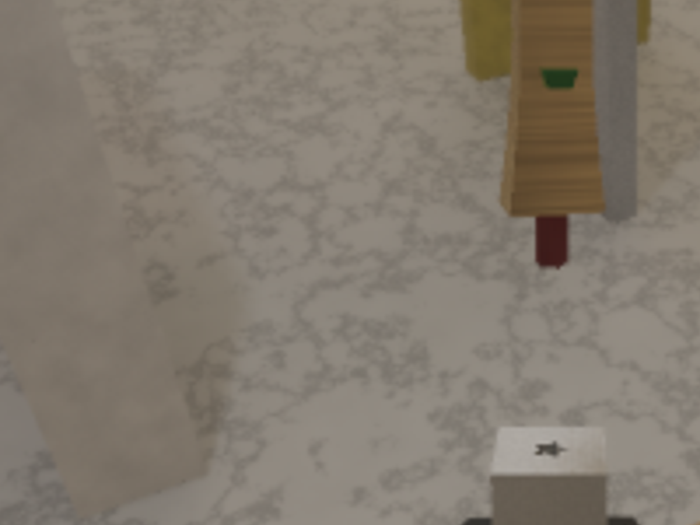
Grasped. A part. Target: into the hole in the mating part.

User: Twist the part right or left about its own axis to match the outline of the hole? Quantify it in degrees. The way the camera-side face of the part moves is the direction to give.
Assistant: Hard to tell from this view: probably between 48° left and 0°. I'd look again from closer, or from another side.
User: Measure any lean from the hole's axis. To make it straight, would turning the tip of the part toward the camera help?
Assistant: Yes
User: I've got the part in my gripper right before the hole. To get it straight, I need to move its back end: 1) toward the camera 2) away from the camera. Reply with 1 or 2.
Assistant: 2
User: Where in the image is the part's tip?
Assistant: (551, 264)
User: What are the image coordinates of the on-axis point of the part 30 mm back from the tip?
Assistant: (551, 33)
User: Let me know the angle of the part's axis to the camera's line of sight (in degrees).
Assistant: 72°
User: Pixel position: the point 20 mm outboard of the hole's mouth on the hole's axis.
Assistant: (550, 311)
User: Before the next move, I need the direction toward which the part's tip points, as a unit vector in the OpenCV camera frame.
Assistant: [-0.01, 0.95, 0.31]
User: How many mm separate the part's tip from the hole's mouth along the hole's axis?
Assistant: 26.5 mm
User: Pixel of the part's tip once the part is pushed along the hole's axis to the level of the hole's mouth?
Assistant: (551, 449)
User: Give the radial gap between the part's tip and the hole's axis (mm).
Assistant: 0.2 mm
